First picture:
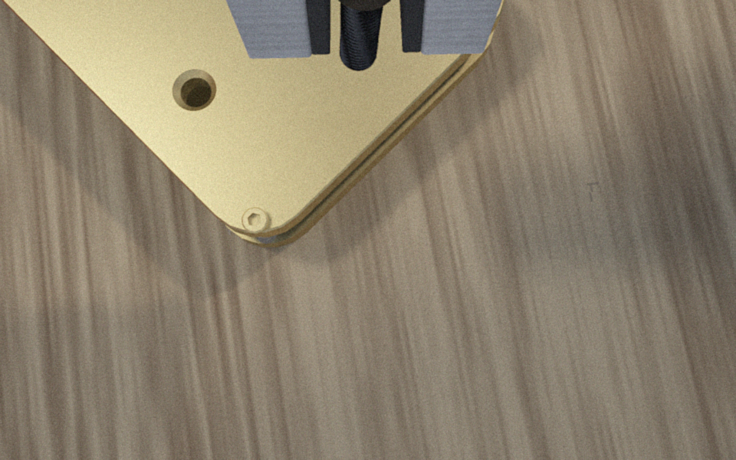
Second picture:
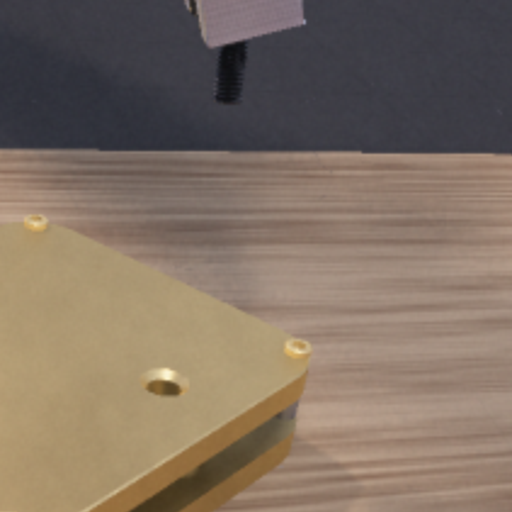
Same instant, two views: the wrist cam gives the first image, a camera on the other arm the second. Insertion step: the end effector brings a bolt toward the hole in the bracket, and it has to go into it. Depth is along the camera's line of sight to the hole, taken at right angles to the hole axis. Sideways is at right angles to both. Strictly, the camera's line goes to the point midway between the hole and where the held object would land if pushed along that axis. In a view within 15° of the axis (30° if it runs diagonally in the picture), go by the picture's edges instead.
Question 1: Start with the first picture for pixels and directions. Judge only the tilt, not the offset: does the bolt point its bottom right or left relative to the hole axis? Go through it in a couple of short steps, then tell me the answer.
Bottom at [358, 54]
10 mm back along its center line: [360, 23]
If it were straight, that would be at [356, 25]
The difference has a component of 4.3 px right
At about 6.93 px/mm, that's 4.3 / 6.93 = 0.6 mm
Its tail end leans asin(0.6 / 10) = 3° that way, so its bottom points left
So: left
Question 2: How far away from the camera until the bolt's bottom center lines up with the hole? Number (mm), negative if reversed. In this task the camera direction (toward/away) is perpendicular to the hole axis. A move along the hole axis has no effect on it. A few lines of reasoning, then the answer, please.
The first picture: bottom at [358, 54], hole at [194, 90]
The second picture: bottom at [226, 100], hole at [164, 382]
Let g be the gap along the axis, d the offset away from the first picture's camera, and s the offset to the right in the first picture
s ≈ 30.4 mm
In the first picture it looks -8.8 mm out along the axis: 0.43 g + 0.88 d - 0.2 s = -8.8
In the second picture it looks 57.7 mm out along the axis: 0.85 g - 0.28 d + 0.44 s = 57.7
Solving: g = 44.0 mm, d = -24.6 mm
So: 24.6
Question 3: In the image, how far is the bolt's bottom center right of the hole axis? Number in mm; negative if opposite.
30.4
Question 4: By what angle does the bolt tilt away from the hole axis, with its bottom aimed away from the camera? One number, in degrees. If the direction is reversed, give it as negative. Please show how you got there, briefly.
Bottom at [358, 54]
10 mm back along its center line: [360, 23]
If it were straight, that would be at [356, 25]
The difference has a component of 0.6 px farther from the camera
At about 6.57 px/mm, that's 0.6 / 6.57 = 0.1 mm
Its tail end leans asin(0.1 / 10) = 1° that way, so its bottom points closer to the camera
So: -1
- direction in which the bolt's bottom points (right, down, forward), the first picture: [-0.05, 0.20, 0.98]
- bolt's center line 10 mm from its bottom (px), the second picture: [232, 50]
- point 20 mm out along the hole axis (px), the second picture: [178, 291]
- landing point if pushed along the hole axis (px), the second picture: [196, 294]
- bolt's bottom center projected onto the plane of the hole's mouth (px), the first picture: [362, 138]
